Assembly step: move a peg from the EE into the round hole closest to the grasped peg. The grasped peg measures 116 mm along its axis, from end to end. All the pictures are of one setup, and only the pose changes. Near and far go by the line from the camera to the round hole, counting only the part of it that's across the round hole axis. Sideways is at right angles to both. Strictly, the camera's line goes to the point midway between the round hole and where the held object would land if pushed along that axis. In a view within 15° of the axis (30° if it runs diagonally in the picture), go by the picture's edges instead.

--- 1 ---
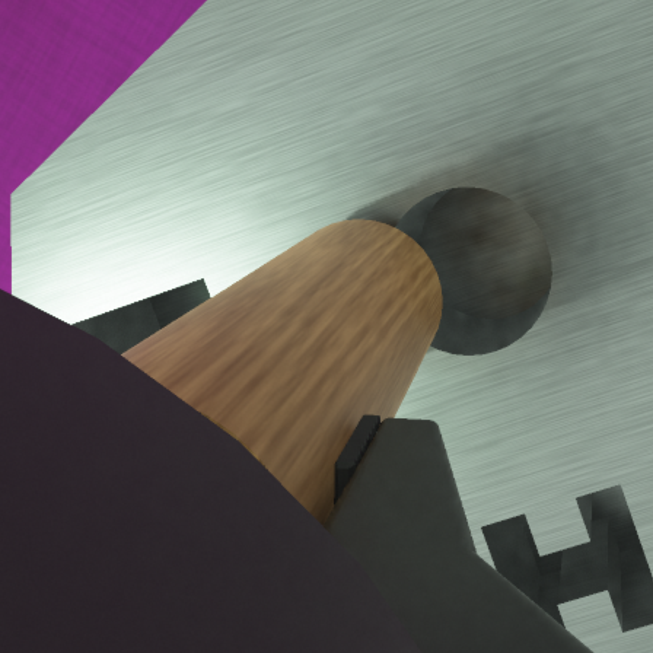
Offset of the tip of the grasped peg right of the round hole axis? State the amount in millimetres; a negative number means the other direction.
-19.2
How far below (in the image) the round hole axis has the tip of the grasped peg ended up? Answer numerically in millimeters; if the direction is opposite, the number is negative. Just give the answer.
4.4
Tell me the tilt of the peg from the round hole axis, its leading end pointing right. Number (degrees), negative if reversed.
-2
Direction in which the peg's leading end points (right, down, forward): [0.05, -0.19, 0.98]

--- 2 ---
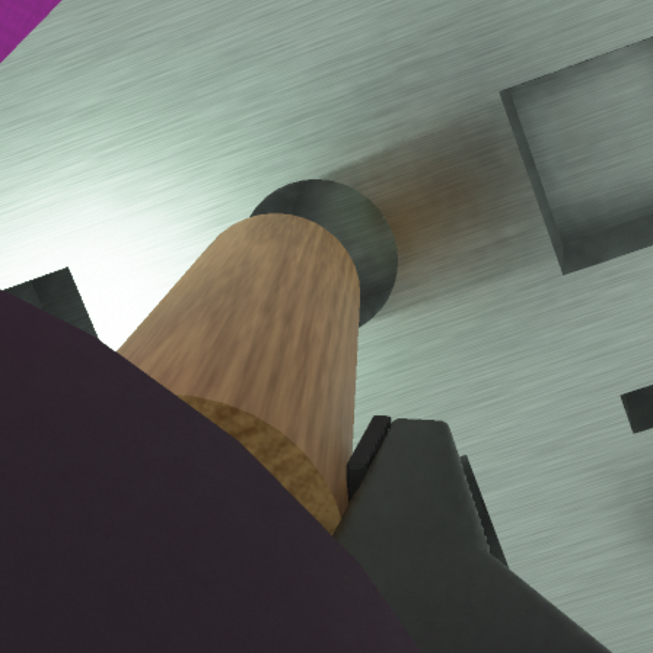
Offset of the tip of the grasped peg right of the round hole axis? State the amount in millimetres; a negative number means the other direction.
-3.0
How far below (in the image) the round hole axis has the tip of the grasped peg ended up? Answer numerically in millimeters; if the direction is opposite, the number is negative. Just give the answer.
3.2
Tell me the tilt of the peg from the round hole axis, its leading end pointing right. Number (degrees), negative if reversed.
-10
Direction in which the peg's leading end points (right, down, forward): [-0.12, -0.20, 0.97]

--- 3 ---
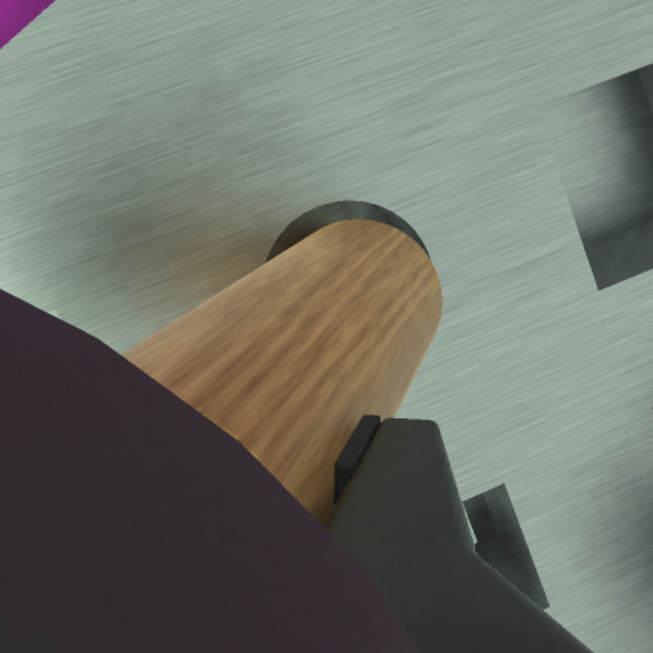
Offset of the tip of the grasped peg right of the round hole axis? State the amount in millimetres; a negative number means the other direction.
1.5
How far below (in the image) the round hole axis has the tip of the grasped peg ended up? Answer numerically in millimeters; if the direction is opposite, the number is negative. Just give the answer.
2.0
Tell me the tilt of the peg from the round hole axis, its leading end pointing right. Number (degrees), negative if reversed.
18
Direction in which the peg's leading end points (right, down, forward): [0.05, -0.19, 0.98]

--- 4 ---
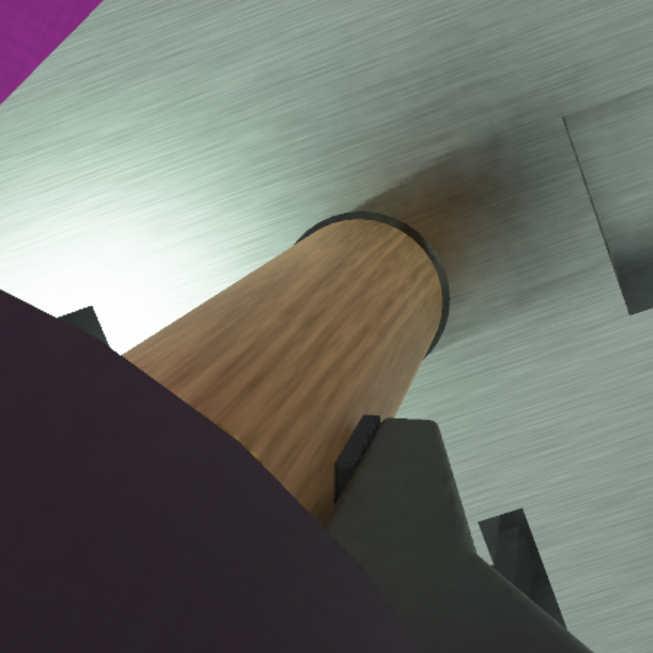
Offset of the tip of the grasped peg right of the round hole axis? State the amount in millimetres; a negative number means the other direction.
0.0
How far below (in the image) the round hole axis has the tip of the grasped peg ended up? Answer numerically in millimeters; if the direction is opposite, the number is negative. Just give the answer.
0.0
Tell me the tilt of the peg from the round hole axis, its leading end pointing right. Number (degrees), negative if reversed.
0
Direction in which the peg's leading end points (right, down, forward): [0.05, -0.19, 0.98]

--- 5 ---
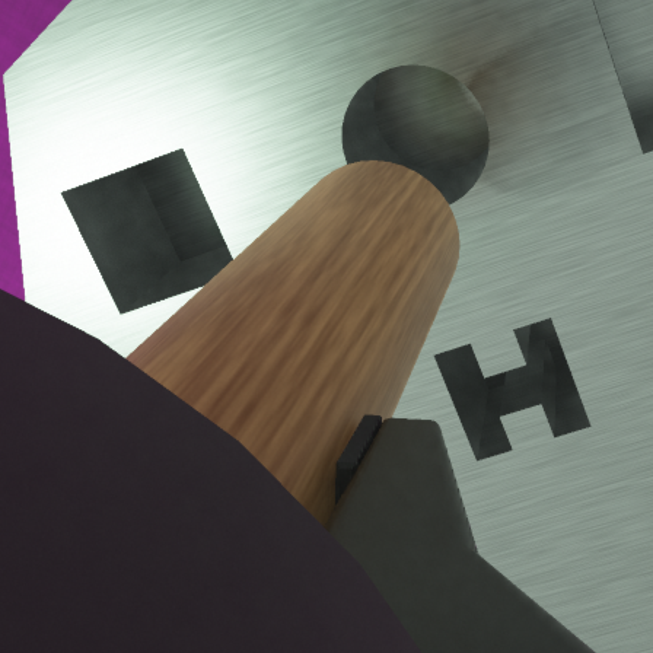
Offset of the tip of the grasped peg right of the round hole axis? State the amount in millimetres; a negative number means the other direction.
-1.1
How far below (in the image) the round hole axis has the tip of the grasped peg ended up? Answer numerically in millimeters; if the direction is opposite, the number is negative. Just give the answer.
10.2
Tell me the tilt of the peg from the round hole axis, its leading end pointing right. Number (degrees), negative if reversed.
2
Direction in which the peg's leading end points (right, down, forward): [0.09, -0.31, 0.95]

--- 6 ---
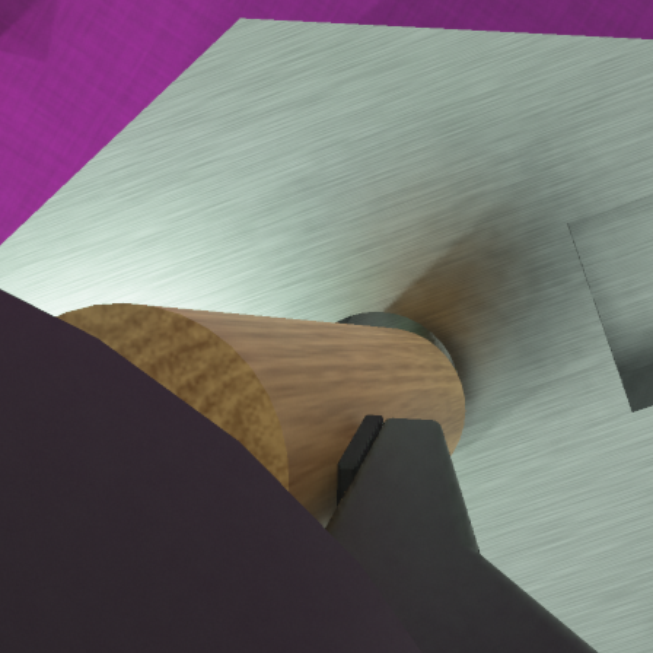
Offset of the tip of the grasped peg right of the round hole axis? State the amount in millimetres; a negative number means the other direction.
3.2
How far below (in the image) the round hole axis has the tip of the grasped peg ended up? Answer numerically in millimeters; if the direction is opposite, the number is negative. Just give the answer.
0.7
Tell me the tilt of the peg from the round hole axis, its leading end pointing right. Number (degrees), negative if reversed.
3
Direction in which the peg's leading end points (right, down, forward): [0.10, 0.06, 0.99]

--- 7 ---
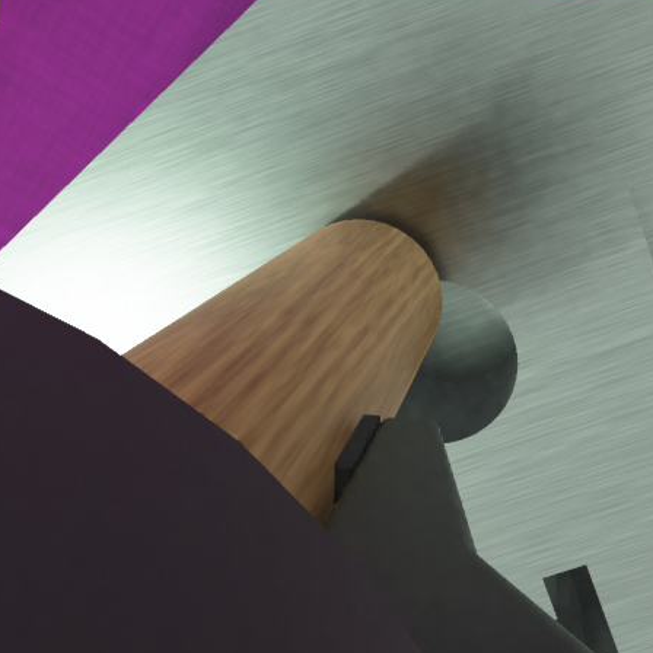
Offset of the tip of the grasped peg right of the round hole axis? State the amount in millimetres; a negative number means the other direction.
-18.1
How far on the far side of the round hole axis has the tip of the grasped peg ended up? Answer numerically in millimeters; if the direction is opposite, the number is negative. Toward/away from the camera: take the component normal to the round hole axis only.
-6.0
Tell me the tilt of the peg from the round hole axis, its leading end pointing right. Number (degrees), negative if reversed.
1
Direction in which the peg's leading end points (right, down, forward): [0.05, -0.19, 0.98]

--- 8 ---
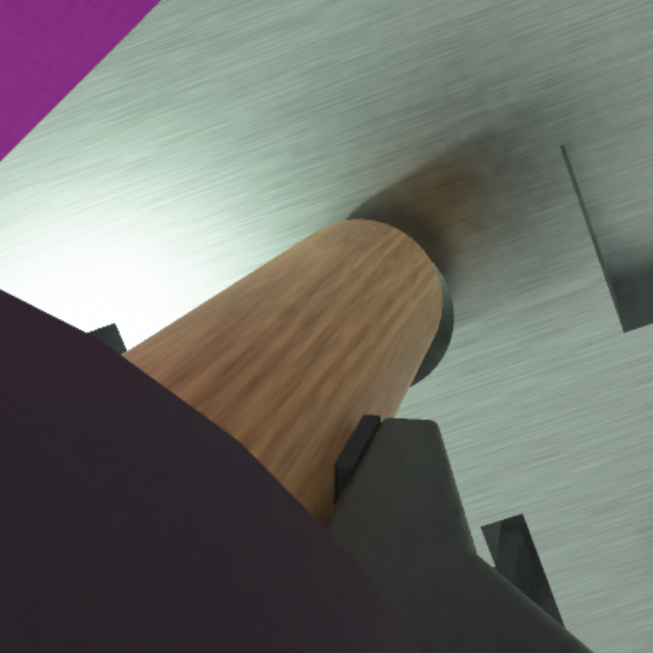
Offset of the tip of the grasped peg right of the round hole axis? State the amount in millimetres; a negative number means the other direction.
0.3
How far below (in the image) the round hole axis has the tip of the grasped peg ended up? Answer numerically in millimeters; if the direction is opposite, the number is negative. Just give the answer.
-6.2
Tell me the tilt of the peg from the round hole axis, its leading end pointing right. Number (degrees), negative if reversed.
0
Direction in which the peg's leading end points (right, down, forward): [0.05, -0.19, 0.98]
